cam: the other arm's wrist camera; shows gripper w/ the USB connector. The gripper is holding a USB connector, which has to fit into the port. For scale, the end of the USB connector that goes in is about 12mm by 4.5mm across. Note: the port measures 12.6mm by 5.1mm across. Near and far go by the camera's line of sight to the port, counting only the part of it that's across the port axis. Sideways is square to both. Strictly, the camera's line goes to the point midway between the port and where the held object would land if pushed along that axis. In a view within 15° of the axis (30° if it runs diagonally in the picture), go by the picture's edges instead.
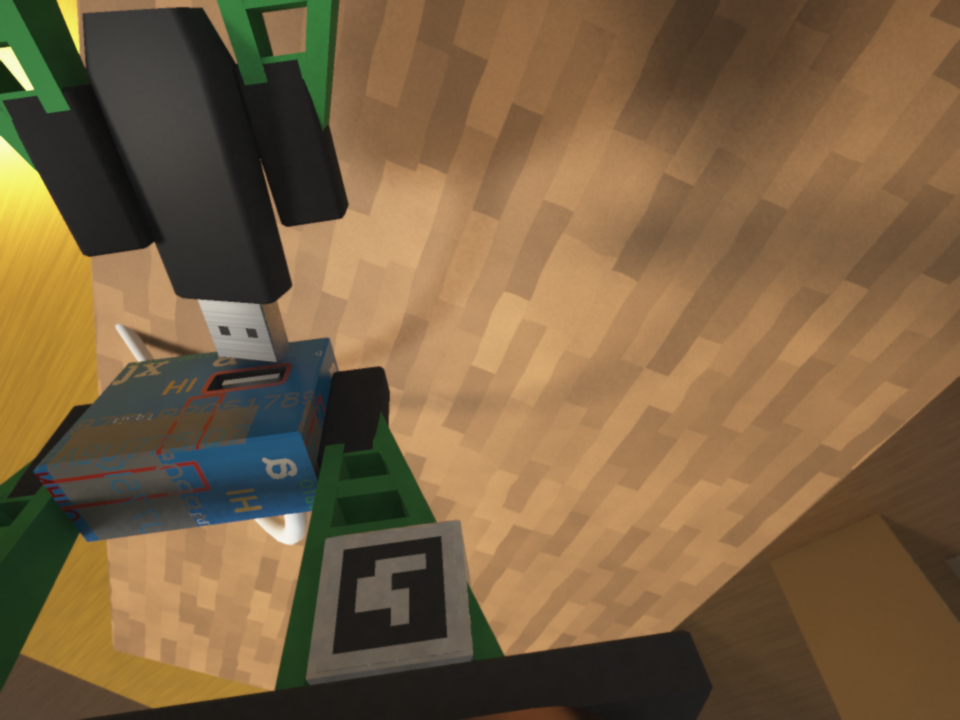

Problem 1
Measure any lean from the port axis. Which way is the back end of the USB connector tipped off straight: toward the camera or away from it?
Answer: The back end is tipped toward the camera.

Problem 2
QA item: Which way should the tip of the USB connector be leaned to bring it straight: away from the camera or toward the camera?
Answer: The tip should be leaned 2.2° toward the camera.

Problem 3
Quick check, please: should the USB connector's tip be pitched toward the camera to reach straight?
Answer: Yes

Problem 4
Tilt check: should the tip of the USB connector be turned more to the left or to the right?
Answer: right

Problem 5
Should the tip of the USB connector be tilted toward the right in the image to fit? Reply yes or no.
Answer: yes

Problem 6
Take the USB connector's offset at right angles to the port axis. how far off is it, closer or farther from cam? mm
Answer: farther, 5 mm

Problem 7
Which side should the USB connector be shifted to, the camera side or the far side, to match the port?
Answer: The camera side, 5 mm.

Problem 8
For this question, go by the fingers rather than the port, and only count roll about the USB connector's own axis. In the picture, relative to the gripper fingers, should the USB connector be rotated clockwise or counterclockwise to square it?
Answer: It should be rotated counterclockwise.

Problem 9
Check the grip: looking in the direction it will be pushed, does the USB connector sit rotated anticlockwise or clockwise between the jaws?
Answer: It sits rotated clockwise between the jaws.

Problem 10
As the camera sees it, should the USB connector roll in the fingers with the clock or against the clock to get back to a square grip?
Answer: against the clock

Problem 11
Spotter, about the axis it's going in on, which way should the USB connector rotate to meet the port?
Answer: Counterclockwise

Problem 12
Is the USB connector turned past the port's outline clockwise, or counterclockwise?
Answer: clockwise

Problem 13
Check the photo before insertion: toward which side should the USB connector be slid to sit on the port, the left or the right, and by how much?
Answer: The left, 3 mm

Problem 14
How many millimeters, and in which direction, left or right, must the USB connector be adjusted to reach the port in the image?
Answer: 3 mm, left
